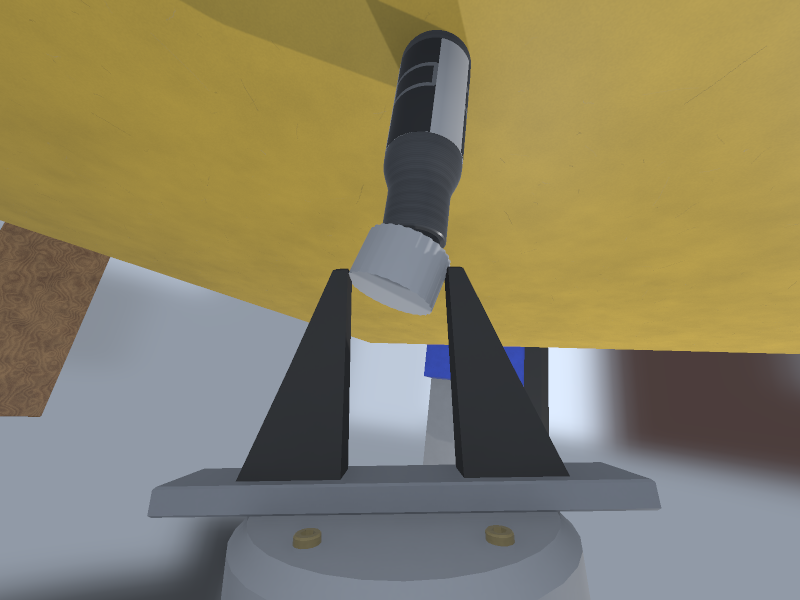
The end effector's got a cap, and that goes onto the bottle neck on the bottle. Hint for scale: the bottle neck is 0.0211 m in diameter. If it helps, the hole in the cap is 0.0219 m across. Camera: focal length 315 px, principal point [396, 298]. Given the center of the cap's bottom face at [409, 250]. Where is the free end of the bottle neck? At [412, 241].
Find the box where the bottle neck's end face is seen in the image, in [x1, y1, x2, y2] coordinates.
[381, 225, 444, 255]

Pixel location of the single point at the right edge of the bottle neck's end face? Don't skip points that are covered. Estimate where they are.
[444, 245]

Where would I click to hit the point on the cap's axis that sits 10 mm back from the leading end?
[396, 277]

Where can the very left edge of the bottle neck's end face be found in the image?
[381, 238]

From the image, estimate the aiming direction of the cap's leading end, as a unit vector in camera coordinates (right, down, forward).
[0.39, -0.88, 0.27]

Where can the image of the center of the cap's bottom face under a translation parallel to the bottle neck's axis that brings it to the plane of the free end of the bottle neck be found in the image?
[410, 239]

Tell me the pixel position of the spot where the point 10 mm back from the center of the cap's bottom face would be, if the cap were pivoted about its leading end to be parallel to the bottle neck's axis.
[405, 280]

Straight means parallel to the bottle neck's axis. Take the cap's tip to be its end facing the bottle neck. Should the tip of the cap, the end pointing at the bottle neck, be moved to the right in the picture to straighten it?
No

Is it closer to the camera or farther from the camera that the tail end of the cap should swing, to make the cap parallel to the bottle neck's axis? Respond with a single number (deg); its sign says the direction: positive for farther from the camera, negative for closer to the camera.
0.0

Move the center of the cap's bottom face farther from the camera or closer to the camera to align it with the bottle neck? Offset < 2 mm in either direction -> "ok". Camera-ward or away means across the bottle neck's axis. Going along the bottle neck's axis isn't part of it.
ok

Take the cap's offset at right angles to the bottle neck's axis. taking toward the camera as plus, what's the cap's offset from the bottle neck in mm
+1.3 mm

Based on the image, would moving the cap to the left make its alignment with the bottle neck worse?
Yes

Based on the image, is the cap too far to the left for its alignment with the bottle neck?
Yes
